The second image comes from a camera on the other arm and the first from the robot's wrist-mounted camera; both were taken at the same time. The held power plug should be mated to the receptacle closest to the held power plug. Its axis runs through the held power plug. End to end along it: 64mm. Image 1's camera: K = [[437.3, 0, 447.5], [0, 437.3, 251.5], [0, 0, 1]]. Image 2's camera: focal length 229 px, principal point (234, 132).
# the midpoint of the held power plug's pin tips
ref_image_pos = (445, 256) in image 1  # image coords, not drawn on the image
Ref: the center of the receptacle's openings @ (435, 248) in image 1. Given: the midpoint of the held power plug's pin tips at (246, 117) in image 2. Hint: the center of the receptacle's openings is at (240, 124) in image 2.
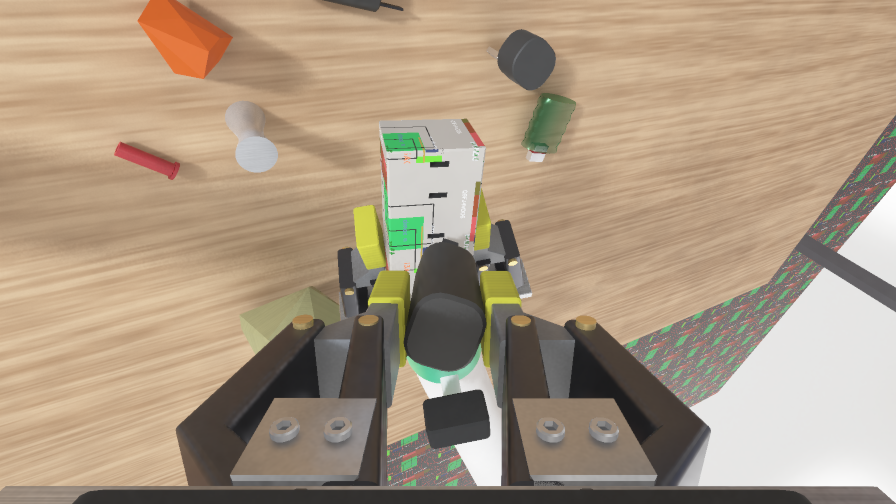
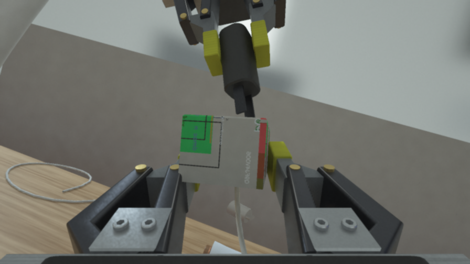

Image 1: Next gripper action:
Tilt the held power plug's tail end 6 degrees right and 22 degrees away from the camera, pivoting on its tip. Twist it 18 degrees counterclockwise, as seen from its tail end. Move the held power plug 2.8 mm left and 1.6 mm toward the camera. Then push it straight in.

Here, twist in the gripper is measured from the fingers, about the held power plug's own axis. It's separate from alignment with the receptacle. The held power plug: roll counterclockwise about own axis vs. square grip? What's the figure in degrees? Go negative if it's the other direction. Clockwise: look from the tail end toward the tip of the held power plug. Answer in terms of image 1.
-19

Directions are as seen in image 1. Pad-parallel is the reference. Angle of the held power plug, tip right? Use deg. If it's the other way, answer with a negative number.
0
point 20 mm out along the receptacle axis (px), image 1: (445, 280)
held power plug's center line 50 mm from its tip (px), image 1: (444, 311)
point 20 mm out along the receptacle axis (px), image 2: (242, 91)
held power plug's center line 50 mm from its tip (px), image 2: (237, 51)
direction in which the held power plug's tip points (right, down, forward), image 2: [0.10, 0.91, -0.40]
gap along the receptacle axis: 4.6 mm
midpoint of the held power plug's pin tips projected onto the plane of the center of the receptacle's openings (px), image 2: (245, 124)
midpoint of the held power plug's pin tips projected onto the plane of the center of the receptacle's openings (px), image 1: (442, 249)

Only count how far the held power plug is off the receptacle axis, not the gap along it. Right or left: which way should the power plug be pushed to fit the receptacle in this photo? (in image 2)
It should be pushed to the left.

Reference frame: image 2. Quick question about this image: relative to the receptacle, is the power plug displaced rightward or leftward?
It's displaced rightward.
